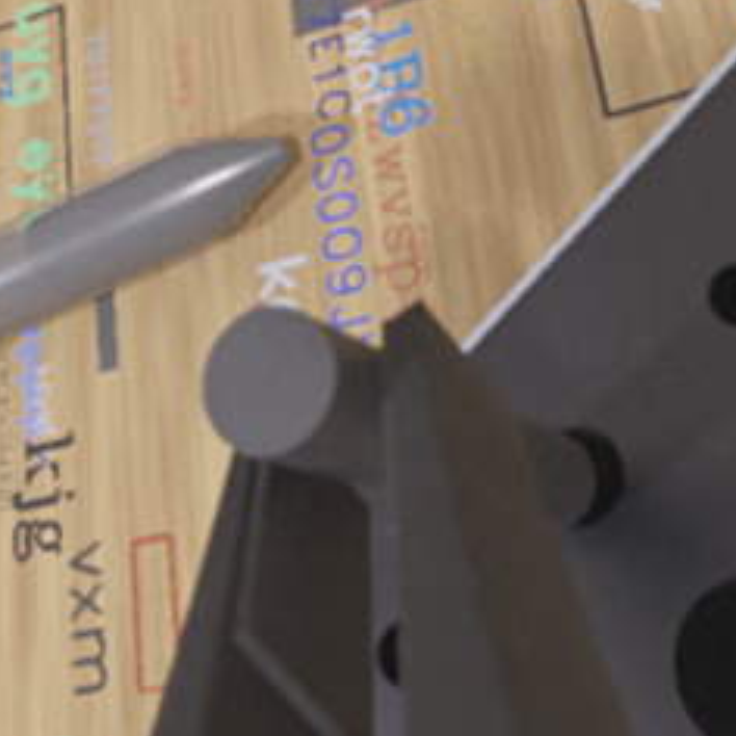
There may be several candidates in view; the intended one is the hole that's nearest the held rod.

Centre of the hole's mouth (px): (573, 475)
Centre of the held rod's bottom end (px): (547, 481)
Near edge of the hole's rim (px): (617, 494)
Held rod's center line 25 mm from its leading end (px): (482, 457)
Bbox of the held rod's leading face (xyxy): [501, 432, 594, 531]
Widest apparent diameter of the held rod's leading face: 100 px
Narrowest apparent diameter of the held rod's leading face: 93 px
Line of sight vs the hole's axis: 17°
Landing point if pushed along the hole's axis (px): (566, 489)
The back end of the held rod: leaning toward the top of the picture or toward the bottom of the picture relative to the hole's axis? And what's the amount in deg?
1° down
